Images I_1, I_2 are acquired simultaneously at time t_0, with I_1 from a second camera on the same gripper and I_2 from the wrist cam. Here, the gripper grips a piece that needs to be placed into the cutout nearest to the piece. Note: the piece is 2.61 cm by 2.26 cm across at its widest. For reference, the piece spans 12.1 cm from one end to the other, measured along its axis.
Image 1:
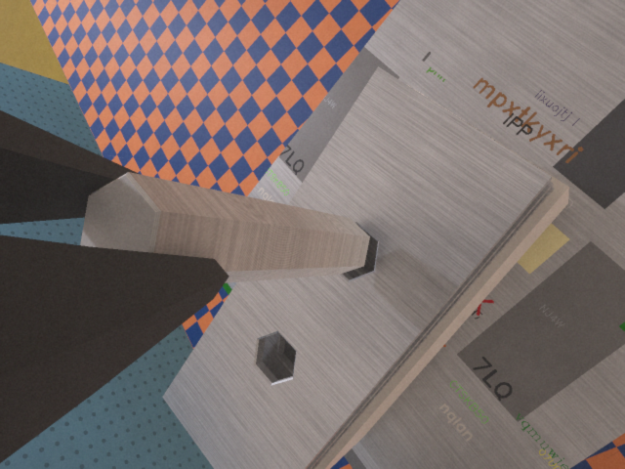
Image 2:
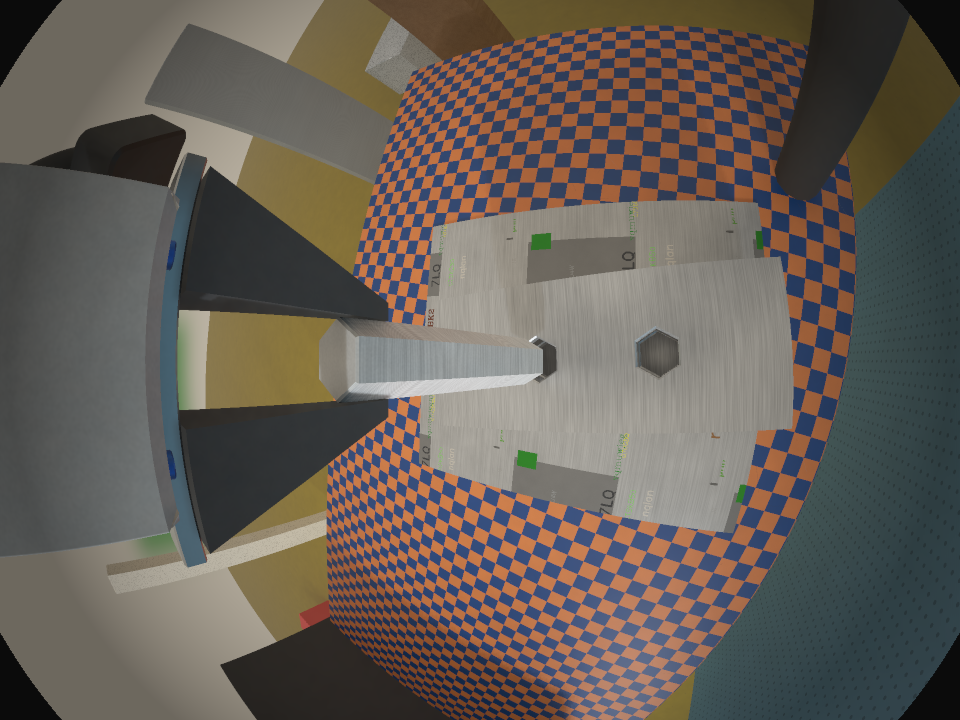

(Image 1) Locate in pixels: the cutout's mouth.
(352, 252)

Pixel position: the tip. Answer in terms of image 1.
(344, 246)

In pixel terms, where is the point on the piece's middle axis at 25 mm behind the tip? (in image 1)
(319, 244)

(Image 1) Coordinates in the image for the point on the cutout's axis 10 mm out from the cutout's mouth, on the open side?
(343, 252)

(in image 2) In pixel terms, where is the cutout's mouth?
(537, 359)

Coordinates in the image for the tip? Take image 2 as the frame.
(525, 361)

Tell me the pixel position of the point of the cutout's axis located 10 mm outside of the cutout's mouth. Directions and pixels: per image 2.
(530, 359)

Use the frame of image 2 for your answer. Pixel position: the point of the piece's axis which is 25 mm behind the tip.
(503, 361)

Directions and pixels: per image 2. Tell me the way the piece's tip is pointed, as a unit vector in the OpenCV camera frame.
[0.57, 0.01, 0.82]

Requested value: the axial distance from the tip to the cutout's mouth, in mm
10.8

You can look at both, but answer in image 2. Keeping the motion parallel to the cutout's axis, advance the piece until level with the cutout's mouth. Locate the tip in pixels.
(532, 361)

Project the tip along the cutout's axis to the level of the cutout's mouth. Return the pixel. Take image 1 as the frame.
(354, 246)

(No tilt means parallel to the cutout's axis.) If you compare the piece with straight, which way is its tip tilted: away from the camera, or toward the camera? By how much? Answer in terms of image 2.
Toward the camera, 2 degrees

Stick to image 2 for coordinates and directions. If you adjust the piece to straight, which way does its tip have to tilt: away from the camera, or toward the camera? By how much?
Away from the camera, 2 degrees

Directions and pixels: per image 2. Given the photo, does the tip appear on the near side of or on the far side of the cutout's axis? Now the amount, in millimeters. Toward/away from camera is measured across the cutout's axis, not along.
2.9 mm to the far side

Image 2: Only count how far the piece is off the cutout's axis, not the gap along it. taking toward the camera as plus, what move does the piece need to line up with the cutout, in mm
+2.9 mm

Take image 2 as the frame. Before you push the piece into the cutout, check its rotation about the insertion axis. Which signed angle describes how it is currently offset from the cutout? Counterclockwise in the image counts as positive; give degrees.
-3°

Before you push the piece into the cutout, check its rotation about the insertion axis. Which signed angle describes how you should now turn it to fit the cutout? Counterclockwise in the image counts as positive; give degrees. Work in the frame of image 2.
+3°

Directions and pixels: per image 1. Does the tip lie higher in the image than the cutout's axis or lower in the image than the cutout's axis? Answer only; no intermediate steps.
higher

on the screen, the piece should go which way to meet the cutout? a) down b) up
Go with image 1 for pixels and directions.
a

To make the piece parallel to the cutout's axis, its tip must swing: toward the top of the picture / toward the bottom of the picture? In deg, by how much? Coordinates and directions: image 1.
2° up

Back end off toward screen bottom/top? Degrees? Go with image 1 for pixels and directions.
Toward screen top, 2°

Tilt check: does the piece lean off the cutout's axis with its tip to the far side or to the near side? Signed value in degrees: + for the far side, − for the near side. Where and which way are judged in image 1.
2

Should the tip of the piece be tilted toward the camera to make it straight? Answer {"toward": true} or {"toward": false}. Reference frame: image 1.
{"toward": true}
